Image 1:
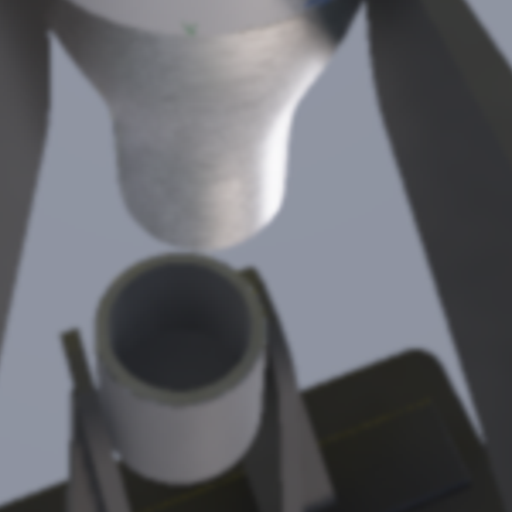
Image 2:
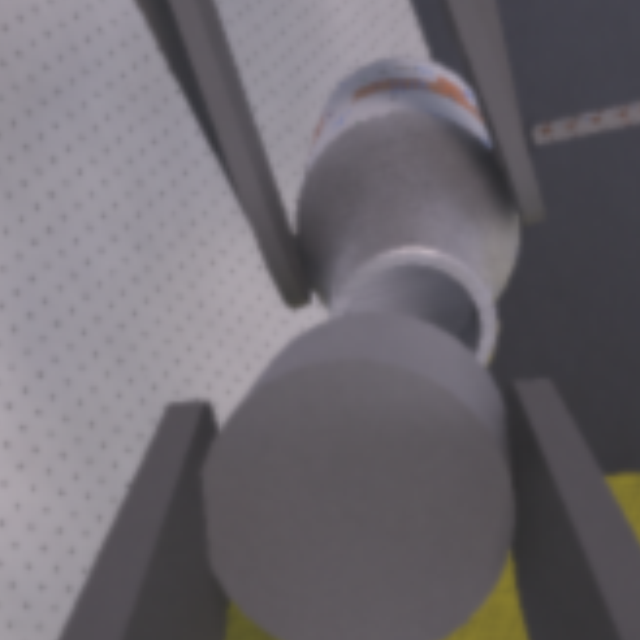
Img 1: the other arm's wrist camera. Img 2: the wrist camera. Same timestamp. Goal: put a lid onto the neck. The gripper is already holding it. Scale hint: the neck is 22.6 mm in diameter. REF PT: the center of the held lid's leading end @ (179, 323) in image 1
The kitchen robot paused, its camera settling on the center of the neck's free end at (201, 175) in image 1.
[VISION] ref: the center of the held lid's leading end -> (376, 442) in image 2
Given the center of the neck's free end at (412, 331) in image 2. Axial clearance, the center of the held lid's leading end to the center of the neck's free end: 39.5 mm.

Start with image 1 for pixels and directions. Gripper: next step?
Tilt the lid's tail end 9° further from the camera, pivoting on its leading end. Shift the lid 4 mm to the right and 3 mm further from the camera. Then slide it straight on.
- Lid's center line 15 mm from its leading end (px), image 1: (180, 376)
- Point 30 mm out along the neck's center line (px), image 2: (417, 421)
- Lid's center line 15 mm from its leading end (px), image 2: (362, 486)
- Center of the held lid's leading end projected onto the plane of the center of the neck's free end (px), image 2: (378, 318)
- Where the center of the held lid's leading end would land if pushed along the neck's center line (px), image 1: (175, 197)
